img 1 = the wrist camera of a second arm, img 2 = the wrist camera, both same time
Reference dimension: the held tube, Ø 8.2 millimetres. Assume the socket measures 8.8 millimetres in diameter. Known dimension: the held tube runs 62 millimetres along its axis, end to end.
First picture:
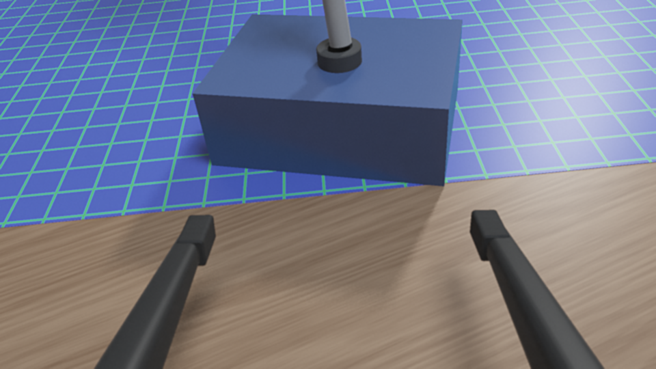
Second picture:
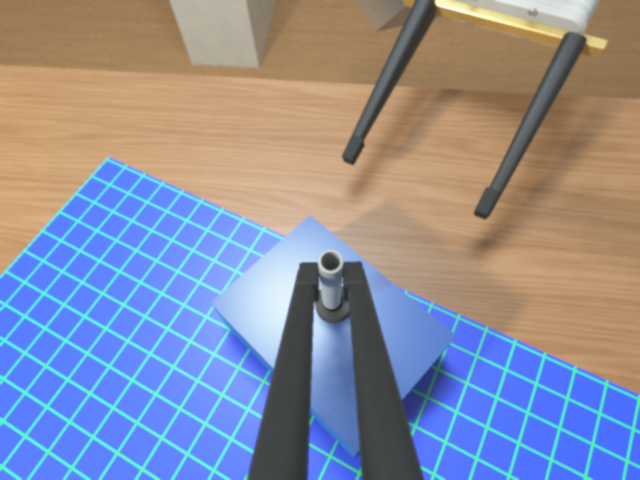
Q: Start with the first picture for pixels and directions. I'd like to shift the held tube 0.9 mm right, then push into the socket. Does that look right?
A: Not yet. That move goes the wrong way. Tilt the held tube's upper end 5 deg right and 8 deg toward the camera, pivoting on its tip. Shift the held tube 0.9 mm left. Then guide it straight in.
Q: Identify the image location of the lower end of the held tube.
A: [340, 43]
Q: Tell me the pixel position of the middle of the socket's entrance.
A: [338, 46]
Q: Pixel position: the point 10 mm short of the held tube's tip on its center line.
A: [336, 17]
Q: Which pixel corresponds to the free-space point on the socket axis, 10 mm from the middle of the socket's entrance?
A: [336, 21]
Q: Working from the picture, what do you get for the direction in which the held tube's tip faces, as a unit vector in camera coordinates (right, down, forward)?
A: [0.17, 0.83, 0.54]
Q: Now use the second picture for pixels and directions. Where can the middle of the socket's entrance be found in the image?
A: [333, 300]
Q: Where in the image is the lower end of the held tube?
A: [331, 300]
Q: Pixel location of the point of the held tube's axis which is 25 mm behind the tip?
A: [331, 287]
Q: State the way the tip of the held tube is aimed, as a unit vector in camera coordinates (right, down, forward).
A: [0.03, 0.33, 0.94]
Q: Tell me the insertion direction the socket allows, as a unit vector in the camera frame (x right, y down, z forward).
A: [0.04, 0.47, 0.88]
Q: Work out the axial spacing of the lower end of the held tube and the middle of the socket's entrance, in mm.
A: 0.8
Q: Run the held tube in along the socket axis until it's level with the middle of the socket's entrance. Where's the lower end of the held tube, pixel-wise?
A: [331, 300]
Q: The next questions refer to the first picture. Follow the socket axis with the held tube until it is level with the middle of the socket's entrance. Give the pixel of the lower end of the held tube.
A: [340, 45]
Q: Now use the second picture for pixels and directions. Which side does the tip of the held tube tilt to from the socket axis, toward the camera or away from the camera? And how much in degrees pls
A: 9 deg away
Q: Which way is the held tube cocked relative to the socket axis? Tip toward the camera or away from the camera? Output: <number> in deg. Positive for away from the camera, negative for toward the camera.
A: 9
